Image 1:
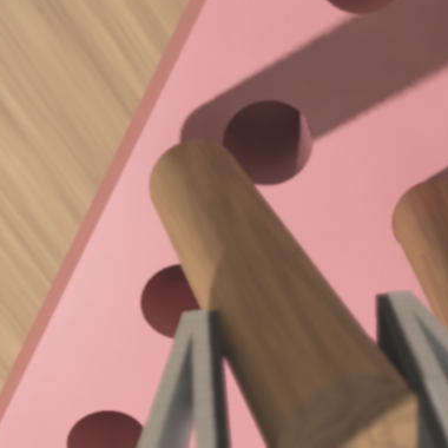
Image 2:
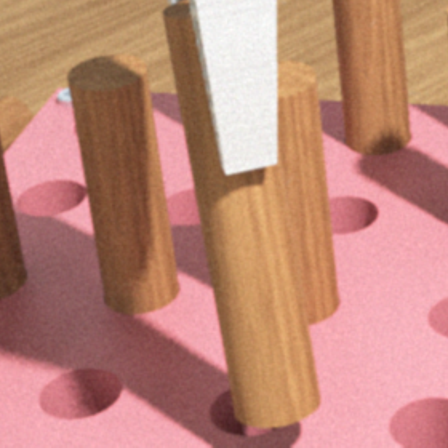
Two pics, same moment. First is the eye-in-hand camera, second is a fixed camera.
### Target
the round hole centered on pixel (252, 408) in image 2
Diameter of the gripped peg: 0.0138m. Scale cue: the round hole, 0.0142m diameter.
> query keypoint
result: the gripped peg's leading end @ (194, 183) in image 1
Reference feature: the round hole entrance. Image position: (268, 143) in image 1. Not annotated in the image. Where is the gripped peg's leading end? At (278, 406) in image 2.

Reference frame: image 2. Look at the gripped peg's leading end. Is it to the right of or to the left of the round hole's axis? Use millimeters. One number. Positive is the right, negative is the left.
4.2
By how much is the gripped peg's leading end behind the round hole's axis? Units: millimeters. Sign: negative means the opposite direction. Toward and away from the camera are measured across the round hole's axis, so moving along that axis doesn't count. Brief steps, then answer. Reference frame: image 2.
Image 2: tip at (278, 406), round hole at (252, 408)
Image 1: tip at (194, 183), round hole at (268, 143)
Let g be the gap along the axis, d the offset away from image 2's camera, and s the offset to the right in image 2
s ≈ 4.2 mm
In image 2 it looks -0.3 mm out along the axis: 0.8 g + 0.6 d - 0.01 s = -0.3
In image 1 it looks -11.9 mm across the axis (right is positive): 0.94 d - 0.34 s = -11.9
Solving: g = 8.0 mm, d = -11.1 mm
Answer: -11.1
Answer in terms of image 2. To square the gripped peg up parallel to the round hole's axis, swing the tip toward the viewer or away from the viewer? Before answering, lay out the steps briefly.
If it were straight, the gripped peg would be seen about 53° from end-on
It's seen about 64° from end-on
Its tail end leans 64 - 53 = 11° away from the viewer, so its tip points toward the viewer
Answer: Away
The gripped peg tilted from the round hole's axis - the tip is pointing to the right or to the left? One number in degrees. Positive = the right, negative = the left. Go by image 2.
2
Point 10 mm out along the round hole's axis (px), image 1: (274, 167)
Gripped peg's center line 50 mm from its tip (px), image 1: (296, 351)
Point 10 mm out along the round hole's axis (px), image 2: (245, 359)
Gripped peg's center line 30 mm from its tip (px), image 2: (247, 230)
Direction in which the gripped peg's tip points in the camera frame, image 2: [0.14, 0.95, 0.27]
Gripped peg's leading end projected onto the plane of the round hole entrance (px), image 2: (283, 447)
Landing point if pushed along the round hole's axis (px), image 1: (193, 163)
